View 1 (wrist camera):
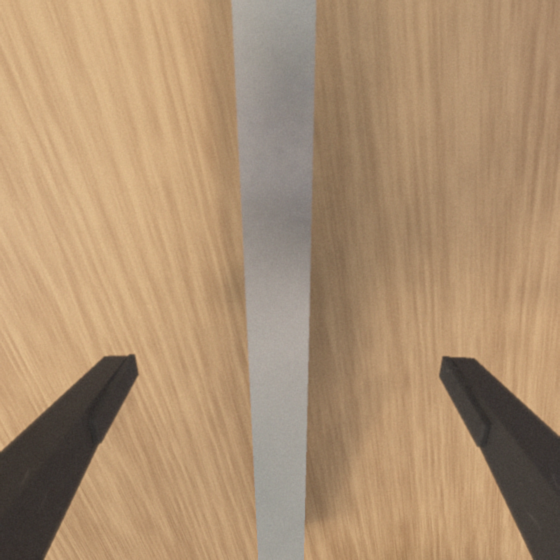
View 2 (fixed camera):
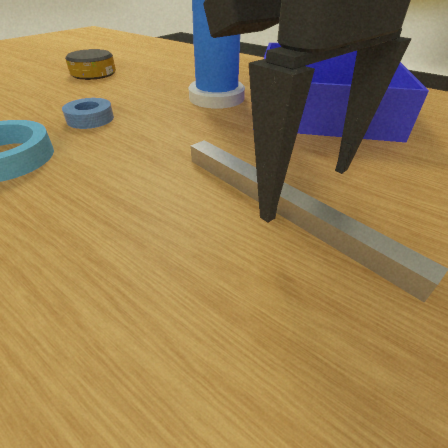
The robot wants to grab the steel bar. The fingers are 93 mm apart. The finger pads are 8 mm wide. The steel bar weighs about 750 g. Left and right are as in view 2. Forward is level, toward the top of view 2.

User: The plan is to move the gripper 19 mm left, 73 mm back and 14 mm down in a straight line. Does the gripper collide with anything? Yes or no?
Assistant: Yes
